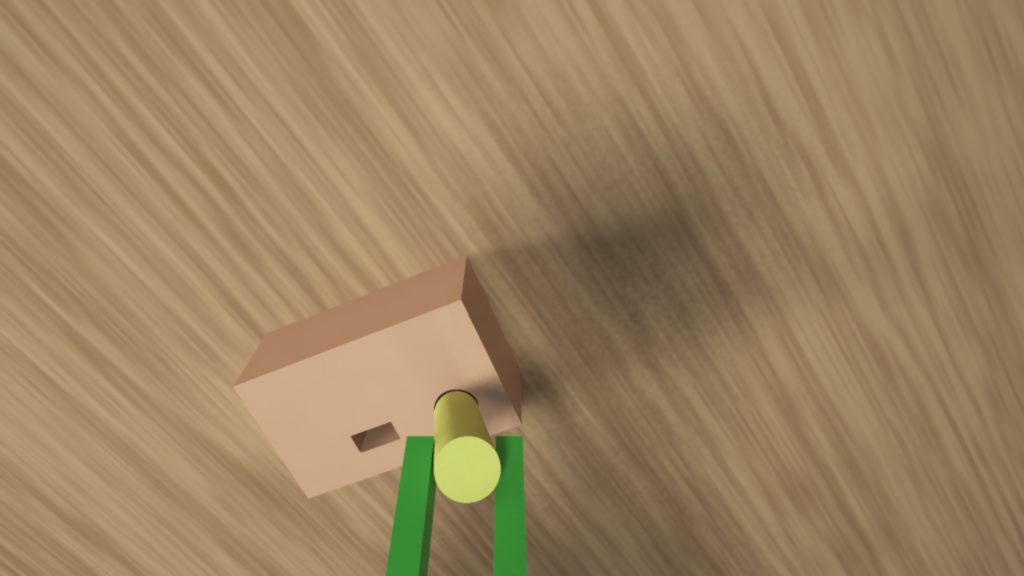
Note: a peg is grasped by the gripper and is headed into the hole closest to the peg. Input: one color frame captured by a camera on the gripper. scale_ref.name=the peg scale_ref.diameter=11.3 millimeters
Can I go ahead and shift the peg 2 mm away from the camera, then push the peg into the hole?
No. Tilt the peg's rear end 2.6° left and 25.5° away from the camera, pivoting on its tip. Then make that move, and slide it straight in.
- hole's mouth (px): (456, 408)
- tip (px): (456, 413)
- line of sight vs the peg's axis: 9.0°
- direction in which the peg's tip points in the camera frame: [-0.09, 0.00, 1.00]
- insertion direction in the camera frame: [0.00, -0.43, 0.90]
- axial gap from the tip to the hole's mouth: 5 mm
